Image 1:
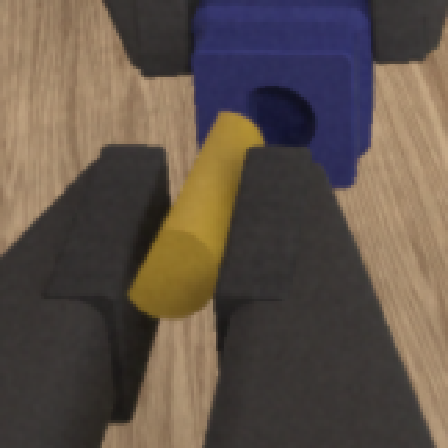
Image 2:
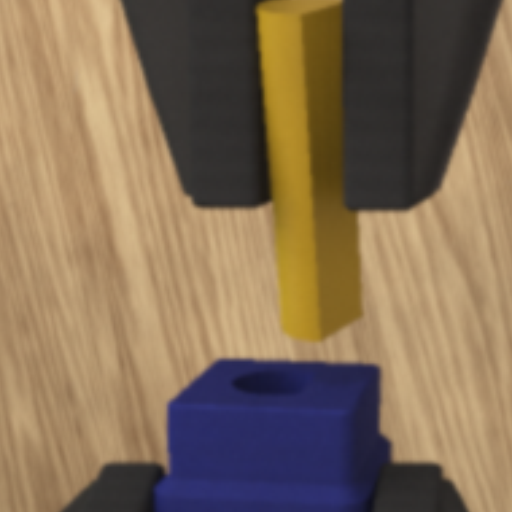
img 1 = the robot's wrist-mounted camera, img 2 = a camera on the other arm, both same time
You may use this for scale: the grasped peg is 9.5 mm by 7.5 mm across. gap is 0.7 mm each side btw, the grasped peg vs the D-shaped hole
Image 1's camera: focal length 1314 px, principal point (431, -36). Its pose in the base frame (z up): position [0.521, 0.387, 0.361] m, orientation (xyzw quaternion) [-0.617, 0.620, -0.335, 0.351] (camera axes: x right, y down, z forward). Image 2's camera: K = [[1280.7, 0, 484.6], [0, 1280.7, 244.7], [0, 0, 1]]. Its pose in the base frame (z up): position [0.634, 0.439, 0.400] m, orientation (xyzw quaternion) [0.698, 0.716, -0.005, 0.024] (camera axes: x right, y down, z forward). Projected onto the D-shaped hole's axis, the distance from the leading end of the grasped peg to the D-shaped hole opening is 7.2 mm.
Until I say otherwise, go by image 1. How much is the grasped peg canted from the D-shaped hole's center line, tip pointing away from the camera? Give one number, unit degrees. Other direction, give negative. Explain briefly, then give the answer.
If it were straight, the grasped peg would be seen about 34° from end-on
It's seen about 21° from end-on
Its rear end leans 34 - 21 = 13° nearer to the camera, so its tip points further from the camera
So: 13
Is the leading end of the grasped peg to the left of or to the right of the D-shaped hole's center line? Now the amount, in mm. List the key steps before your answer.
Tip at (226, 148), D-shaped hole at (274, 122)
Gap along the axis ≈ 7.2 mm
Pushed straight in, it lands at (234, 118)
Its miss has a component of 39.9 px to the left
Scale that way ≈ 7.77 px/mm
Offset = 39.9 / 7.77 = 5.1 mm
So: left, 5.1 mm
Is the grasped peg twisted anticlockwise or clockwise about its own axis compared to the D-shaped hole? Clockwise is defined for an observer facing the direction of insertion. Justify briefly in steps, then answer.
Across its tip, its midline runs from (199, 135) to (252, 162)
Matched to the D-shaped hole, that would run from (196, 148) to (256, 149)
So it's rolled about 28° clockwise
So: clockwise
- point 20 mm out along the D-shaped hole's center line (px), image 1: (254, 212)
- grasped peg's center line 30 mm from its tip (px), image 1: (181, 248)
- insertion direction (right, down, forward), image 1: [0.01, -0.41, 0.91]
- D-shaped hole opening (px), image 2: (279, 382)
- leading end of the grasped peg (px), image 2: (323, 323)
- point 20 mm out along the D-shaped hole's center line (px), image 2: (278, 209)
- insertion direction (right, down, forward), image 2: [-0.02, 0.99, 0.16]
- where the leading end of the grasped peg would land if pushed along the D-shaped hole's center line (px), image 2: (323, 384)
